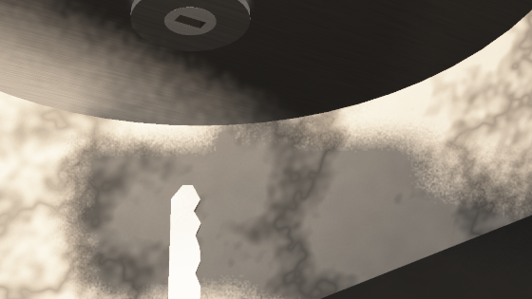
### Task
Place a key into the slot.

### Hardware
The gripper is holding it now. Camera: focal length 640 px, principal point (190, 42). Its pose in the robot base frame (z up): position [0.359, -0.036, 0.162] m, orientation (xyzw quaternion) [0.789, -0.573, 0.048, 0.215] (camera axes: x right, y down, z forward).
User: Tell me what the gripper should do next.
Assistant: Turn the key 27° clockwise, as seen from its tail end. Then guide it straight in.
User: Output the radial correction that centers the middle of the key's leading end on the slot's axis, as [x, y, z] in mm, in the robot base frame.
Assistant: [-0.2, 0.0, -0.2]
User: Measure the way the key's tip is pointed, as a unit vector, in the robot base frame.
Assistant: [0.71, 0.00, -0.70]
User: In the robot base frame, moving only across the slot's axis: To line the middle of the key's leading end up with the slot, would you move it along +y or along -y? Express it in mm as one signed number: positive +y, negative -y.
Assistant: 0
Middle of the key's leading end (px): (187, 187)
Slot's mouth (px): (190, 21)
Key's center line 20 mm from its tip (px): (185, 286)
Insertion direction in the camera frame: [0.02, -0.86, 0.51]
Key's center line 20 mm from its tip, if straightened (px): (185, 286)
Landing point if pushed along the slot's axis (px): (190, 21)
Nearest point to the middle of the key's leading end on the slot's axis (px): (187, 187)
